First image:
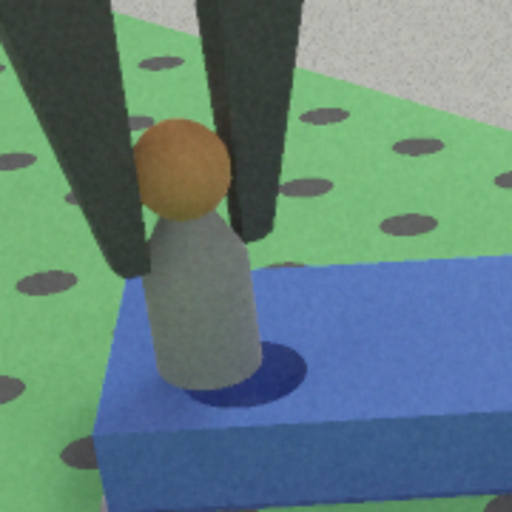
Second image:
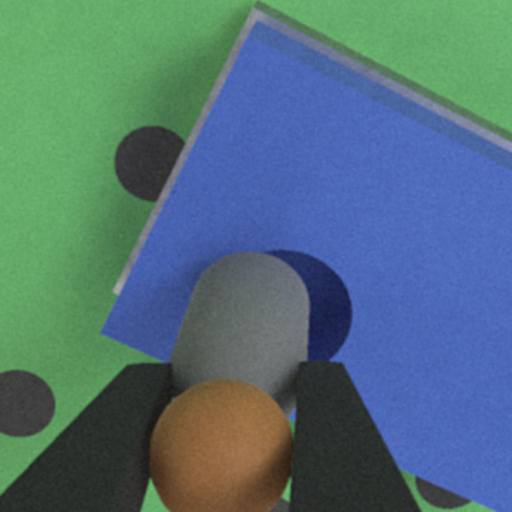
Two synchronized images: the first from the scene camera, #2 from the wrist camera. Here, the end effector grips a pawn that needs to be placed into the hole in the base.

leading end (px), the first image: (210, 363)
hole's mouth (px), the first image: (243, 373)
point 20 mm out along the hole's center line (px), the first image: (230, 277)
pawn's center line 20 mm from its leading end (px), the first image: (195, 267)
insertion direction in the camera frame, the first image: [0.04, 0.79, 0.62]
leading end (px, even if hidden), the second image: (250, 304)
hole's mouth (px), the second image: (282, 314)
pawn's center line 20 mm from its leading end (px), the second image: (238, 369)
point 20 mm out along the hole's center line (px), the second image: (275, 379)
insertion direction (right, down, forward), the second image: [0.00, -0.29, 0.96]
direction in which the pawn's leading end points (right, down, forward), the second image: [0.00, -0.29, 0.96]
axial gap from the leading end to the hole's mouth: 2.4 mm
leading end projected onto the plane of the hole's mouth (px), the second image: (252, 297)
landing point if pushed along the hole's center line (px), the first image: (212, 374)
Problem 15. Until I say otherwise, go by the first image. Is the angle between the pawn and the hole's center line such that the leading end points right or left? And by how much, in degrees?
0°
